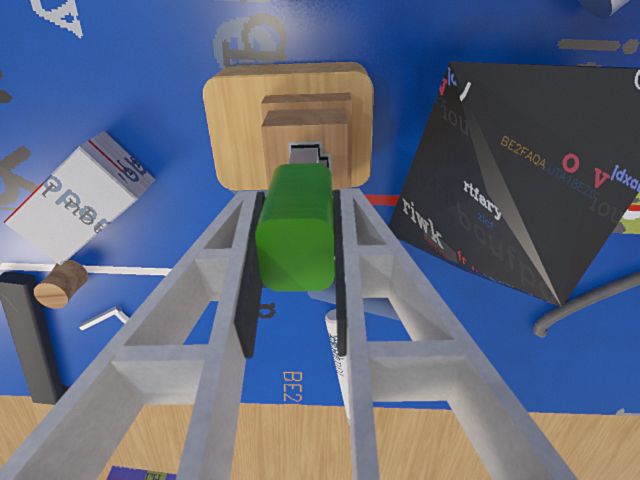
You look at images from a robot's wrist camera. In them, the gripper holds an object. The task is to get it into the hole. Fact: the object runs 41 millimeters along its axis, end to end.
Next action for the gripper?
It's lined up and straight, so guide it straight in.

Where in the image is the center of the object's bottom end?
(306, 169)

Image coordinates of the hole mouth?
(306, 167)

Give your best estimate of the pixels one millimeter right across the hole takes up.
3.8

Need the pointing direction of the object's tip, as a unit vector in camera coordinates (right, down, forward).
[0.01, -0.52, 0.86]

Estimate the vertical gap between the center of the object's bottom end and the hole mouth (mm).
1 mm

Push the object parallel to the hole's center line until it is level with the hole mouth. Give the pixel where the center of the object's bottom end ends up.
(306, 167)

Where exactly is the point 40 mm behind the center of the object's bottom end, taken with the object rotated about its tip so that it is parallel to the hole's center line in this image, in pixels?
(297, 253)

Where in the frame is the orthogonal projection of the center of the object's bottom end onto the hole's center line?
(306, 169)
